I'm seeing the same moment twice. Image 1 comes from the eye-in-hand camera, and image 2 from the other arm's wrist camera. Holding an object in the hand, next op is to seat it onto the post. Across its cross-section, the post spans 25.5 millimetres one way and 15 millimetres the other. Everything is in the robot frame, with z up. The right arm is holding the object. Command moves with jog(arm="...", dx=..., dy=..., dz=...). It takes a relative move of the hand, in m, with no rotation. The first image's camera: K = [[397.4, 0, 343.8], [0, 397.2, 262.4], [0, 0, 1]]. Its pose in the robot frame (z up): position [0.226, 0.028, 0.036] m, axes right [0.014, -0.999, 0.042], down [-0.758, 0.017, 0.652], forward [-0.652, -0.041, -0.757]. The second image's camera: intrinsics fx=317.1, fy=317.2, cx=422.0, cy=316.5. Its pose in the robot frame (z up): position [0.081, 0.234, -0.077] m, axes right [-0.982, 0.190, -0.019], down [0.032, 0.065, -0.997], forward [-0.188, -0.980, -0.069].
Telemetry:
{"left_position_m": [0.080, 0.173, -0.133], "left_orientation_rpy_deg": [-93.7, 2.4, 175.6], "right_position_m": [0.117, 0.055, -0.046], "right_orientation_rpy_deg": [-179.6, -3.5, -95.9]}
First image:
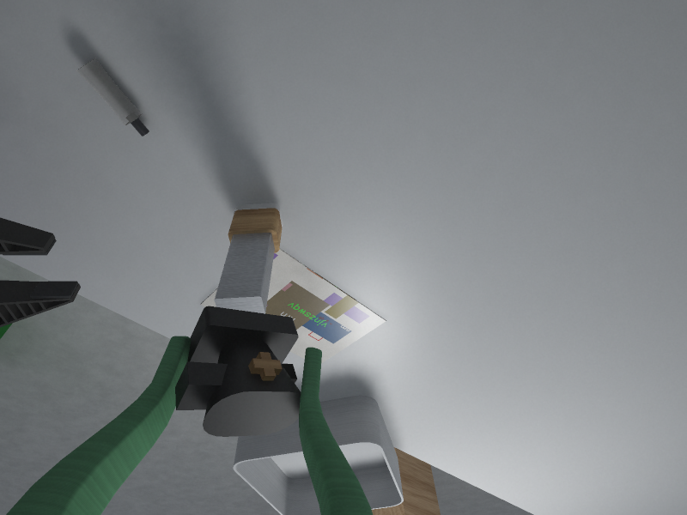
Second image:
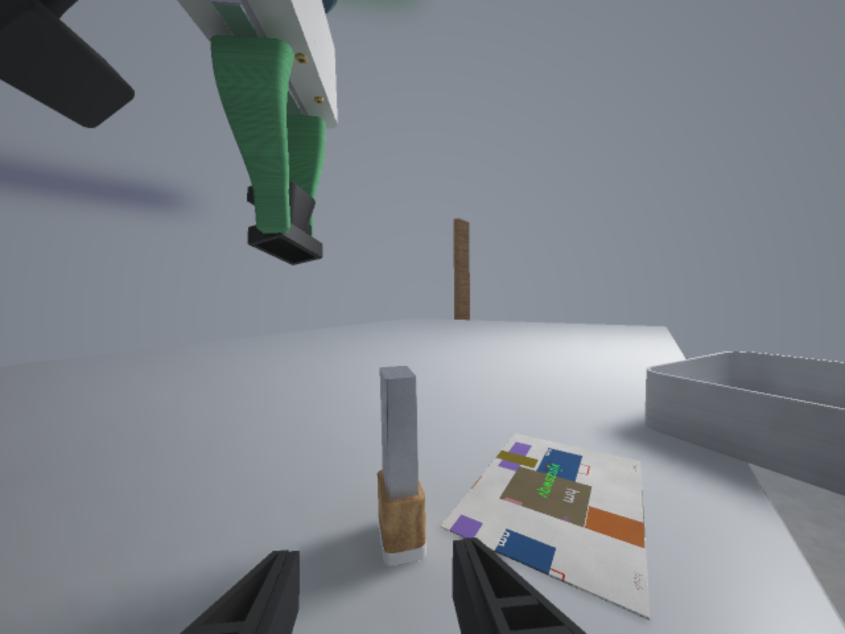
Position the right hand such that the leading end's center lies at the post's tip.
jog(arm="right", dx=-0.053, dy=0.018, dz=-0.062)
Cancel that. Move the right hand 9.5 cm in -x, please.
jog(arm="right", dx=-0.095, dy=0.000, dz=0.000)
